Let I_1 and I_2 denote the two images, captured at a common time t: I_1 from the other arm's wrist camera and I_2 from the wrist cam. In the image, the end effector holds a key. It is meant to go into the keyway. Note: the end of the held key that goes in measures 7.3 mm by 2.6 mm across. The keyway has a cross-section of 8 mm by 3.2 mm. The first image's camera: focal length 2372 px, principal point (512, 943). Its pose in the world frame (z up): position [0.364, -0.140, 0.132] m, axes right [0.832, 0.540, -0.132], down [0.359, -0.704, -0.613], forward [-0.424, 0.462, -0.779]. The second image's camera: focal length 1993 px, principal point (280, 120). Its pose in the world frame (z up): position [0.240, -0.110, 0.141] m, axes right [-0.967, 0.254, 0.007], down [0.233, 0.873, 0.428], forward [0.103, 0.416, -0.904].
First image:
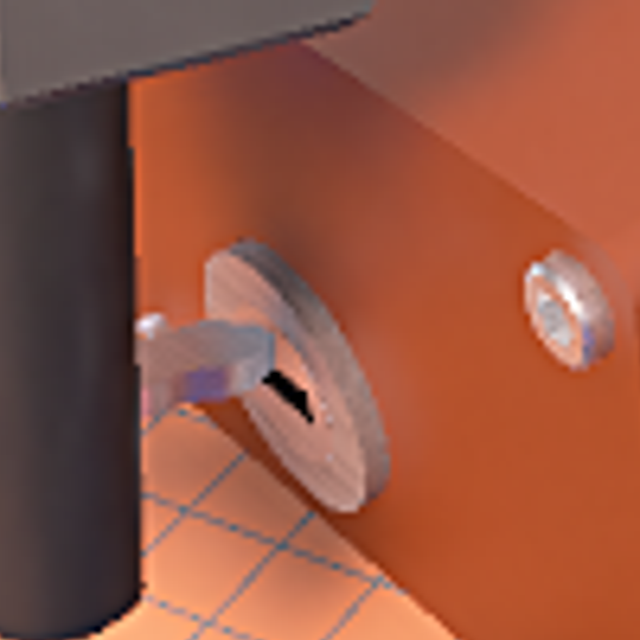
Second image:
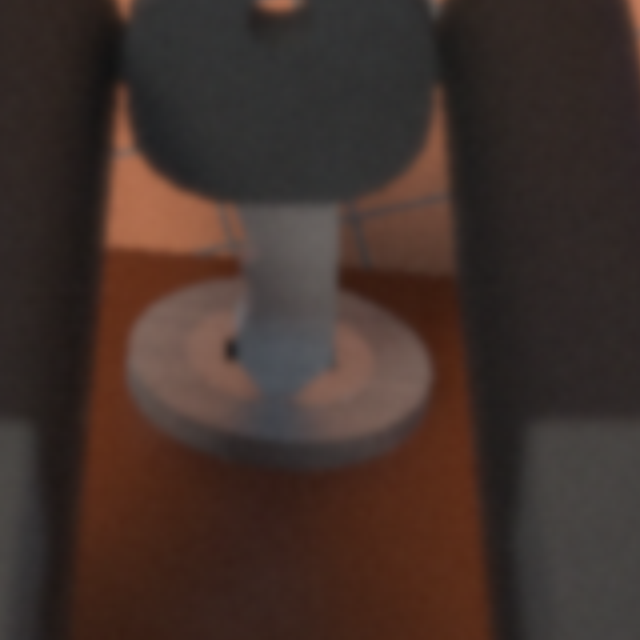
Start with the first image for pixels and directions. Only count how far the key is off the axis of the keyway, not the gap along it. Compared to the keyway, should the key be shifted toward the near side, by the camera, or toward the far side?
Toward the far side, 2.8 mm.

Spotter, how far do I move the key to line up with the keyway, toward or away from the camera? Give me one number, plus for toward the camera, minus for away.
-2.8 mm

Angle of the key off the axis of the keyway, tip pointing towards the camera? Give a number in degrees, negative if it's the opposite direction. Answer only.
-15

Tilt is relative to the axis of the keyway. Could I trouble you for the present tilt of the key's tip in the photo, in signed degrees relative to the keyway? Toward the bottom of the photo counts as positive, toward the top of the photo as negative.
+9°

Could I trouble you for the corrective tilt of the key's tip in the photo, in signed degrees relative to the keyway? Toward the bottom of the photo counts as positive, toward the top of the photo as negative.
-9°

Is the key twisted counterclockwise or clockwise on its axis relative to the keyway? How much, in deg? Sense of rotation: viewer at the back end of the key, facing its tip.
0 deg

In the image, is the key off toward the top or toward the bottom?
Top

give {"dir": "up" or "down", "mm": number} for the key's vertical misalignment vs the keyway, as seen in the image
{"dir": "up", "mm": 3.2}
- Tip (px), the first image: (265, 344)
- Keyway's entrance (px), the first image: (283, 385)
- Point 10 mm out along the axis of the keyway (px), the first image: (172, 447)
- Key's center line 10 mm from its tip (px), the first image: (155, 381)
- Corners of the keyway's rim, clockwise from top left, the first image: (250, 345), (307, 392), (315, 426), (259, 378)
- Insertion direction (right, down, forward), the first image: [0.80, -0.53, 0.28]
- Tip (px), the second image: (280, 379)
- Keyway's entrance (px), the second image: (280, 354)
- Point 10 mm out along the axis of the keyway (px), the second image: (295, 231)
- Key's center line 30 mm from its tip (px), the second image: (280, 42)
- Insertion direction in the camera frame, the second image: [-0.10, 0.90, 0.43]
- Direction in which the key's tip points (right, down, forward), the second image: [0.00, 0.75, 0.66]
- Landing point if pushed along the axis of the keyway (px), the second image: (279, 387)
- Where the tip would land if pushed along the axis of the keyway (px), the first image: (272, 341)

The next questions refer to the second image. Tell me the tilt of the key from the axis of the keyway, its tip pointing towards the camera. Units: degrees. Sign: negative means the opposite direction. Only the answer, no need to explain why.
-16

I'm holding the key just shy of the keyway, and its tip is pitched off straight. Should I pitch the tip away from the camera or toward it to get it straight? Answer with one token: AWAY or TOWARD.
TOWARD

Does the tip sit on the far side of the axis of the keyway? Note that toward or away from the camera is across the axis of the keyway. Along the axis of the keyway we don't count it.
No

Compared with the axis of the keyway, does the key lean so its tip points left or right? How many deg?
Right, 5 deg
